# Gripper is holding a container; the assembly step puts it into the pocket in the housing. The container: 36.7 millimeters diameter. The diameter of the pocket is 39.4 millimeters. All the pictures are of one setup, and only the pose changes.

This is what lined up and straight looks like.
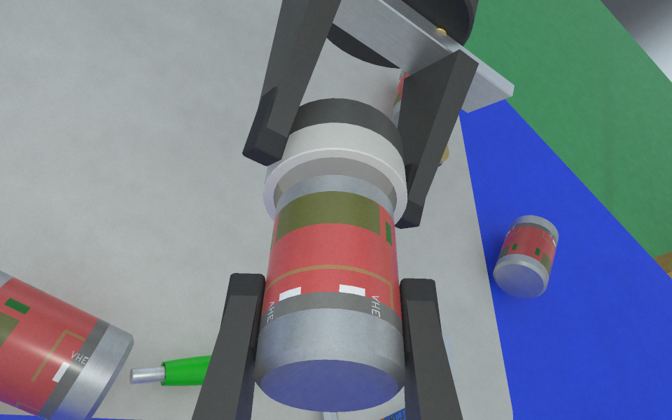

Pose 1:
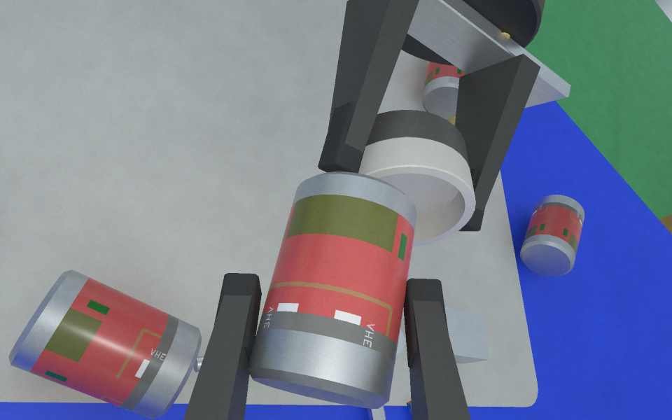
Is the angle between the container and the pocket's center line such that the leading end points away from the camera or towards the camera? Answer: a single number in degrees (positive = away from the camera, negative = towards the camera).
-9
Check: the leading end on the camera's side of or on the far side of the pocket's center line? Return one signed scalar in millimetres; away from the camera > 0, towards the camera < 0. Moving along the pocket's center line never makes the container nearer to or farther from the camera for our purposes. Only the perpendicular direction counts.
-15
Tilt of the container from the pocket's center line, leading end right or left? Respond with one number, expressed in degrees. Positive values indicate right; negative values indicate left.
11

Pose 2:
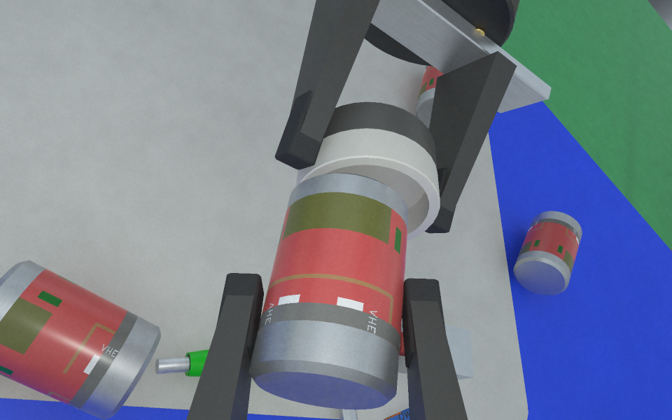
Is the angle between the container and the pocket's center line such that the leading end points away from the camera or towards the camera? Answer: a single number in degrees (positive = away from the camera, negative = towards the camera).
-5
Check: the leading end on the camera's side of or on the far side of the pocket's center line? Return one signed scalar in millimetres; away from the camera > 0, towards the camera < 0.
-4
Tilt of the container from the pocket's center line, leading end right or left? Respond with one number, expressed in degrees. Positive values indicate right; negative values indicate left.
4

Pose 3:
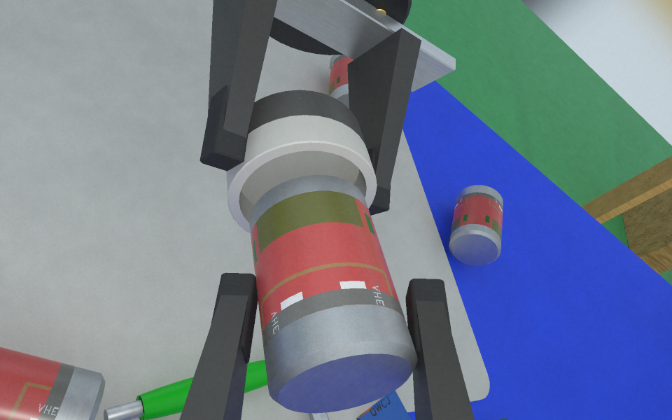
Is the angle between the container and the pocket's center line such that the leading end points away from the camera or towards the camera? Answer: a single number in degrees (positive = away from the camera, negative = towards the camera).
0
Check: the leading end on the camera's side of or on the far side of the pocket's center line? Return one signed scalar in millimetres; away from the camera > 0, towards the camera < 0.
5
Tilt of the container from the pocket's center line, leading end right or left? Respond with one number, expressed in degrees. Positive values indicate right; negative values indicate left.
-2

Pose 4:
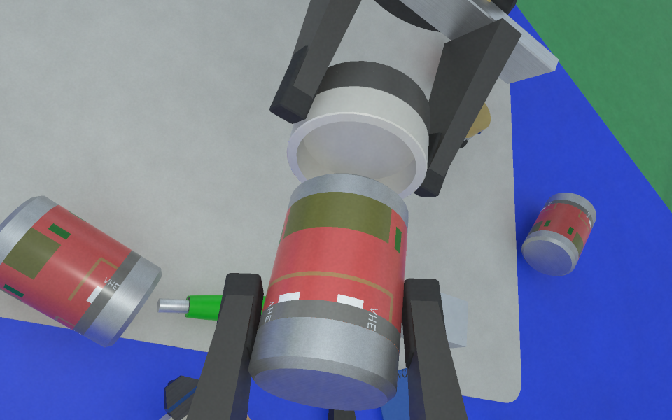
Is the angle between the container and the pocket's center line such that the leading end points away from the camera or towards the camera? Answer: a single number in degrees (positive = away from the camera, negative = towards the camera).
0
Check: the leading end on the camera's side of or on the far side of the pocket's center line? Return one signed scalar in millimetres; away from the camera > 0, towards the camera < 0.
1
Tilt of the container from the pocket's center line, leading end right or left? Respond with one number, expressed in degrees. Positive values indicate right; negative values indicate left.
-1

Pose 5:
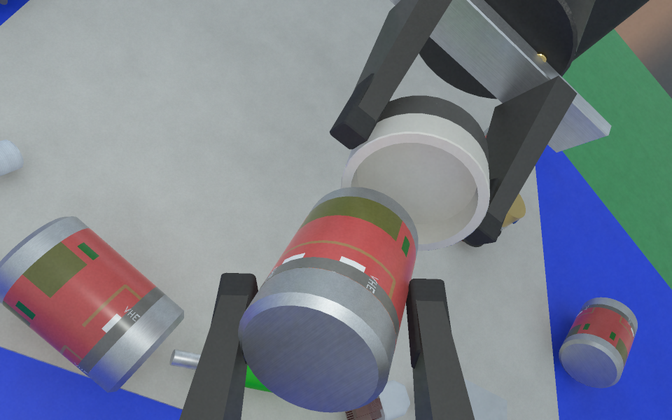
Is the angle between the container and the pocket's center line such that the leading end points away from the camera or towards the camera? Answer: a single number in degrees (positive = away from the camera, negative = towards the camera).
9
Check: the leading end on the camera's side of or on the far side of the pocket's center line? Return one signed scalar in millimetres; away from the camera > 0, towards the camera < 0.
15
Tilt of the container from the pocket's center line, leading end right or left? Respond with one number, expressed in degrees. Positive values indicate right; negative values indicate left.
4
